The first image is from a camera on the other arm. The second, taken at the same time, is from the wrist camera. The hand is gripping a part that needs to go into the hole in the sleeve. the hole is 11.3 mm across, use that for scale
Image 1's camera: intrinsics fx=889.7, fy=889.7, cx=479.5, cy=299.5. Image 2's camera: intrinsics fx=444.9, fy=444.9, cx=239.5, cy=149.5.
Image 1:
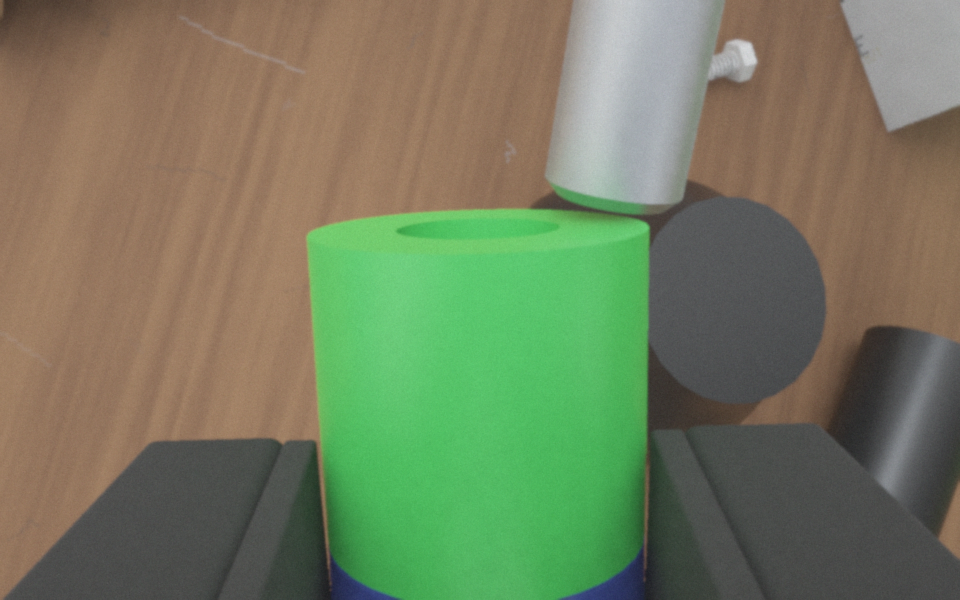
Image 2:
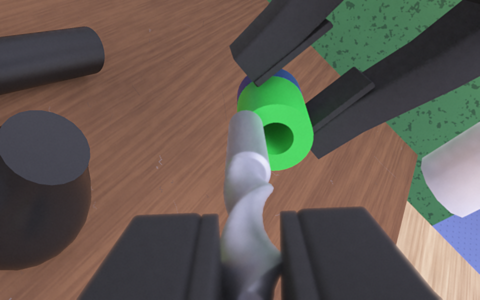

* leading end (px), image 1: (610, 199)
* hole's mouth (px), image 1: (477, 227)
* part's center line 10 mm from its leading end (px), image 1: (637, 59)
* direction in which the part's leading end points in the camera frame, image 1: [-0.14, 0.94, 0.32]
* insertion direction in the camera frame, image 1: [0.03, 0.98, 0.21]
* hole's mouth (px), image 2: (275, 138)
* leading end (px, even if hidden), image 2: (245, 125)
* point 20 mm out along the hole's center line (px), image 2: (280, 176)
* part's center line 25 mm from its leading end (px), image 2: (246, 154)
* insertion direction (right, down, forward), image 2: [-0.01, -0.52, 0.86]
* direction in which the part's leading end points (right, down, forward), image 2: [0.00, -0.33, 0.94]
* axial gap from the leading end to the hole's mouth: 1.3 mm
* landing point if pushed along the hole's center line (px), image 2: (245, 123)
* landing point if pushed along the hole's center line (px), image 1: (610, 217)
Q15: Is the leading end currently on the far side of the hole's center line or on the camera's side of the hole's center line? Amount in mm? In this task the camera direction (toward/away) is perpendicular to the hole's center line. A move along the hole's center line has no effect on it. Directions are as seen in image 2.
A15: 6.1 mm to the camera's side
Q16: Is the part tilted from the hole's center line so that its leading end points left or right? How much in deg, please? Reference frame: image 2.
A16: 1° left
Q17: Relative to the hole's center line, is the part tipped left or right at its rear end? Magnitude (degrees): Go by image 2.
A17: 1° right
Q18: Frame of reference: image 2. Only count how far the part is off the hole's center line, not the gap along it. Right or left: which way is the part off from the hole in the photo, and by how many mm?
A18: Left, 8.4 mm
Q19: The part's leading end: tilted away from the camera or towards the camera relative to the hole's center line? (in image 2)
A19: away
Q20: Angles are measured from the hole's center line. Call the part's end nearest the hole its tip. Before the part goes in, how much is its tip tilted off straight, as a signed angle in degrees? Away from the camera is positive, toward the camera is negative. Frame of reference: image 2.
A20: +12°
